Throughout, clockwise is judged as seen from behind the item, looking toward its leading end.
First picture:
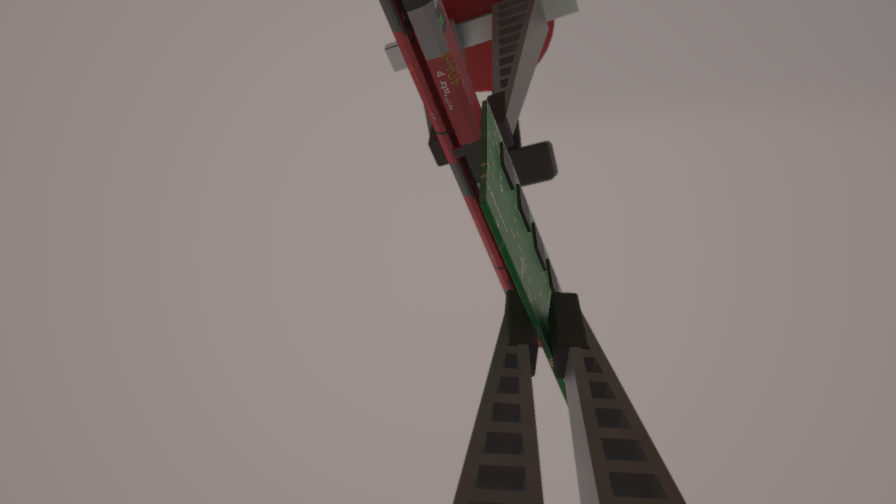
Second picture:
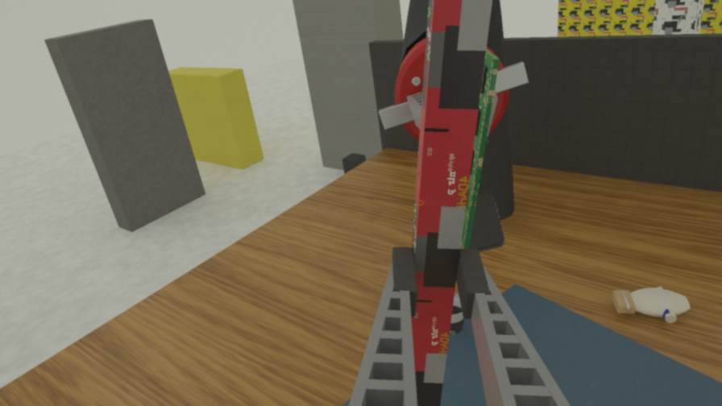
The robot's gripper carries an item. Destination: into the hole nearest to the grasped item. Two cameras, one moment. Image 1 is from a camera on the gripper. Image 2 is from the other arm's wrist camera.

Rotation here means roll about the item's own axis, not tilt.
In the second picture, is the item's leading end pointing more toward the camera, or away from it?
Toward
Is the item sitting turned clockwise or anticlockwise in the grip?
Anticlockwise
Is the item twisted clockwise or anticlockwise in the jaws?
Anticlockwise
